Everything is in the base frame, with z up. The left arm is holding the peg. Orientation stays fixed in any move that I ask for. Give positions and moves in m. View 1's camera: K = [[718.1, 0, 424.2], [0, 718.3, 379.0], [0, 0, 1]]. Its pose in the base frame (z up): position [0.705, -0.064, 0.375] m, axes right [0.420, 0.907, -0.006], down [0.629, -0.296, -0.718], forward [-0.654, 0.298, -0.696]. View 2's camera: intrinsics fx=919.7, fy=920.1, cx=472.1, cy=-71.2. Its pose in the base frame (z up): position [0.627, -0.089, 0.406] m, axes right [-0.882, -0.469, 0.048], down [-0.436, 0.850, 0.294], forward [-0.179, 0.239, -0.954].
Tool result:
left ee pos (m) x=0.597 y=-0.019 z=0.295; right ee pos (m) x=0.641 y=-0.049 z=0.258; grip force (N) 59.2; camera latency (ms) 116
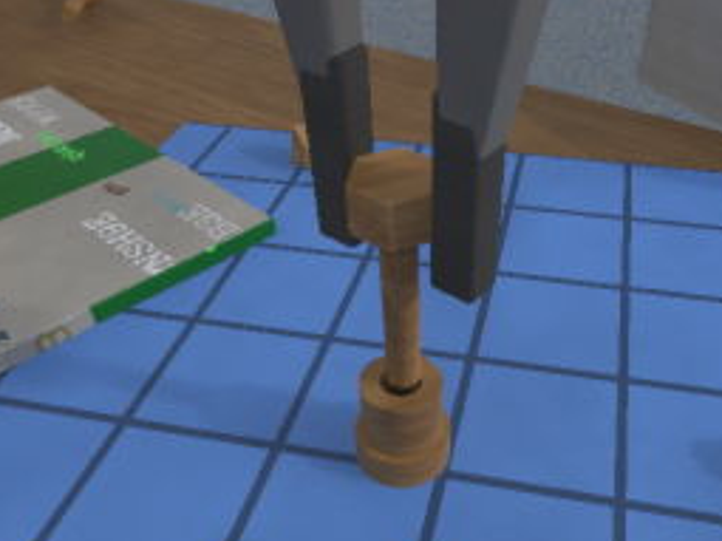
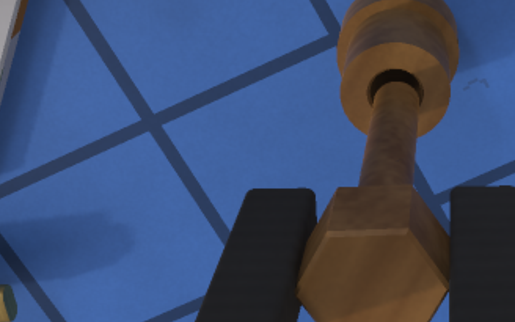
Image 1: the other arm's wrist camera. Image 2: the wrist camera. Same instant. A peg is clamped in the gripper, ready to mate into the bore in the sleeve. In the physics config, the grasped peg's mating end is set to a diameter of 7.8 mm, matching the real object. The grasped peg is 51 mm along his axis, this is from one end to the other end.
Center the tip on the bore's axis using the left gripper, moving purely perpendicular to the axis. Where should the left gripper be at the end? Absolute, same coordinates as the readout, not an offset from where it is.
x=0.598 y=-0.020 z=0.295
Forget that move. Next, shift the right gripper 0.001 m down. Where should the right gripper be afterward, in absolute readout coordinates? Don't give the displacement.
x=0.641 y=-0.049 z=0.257
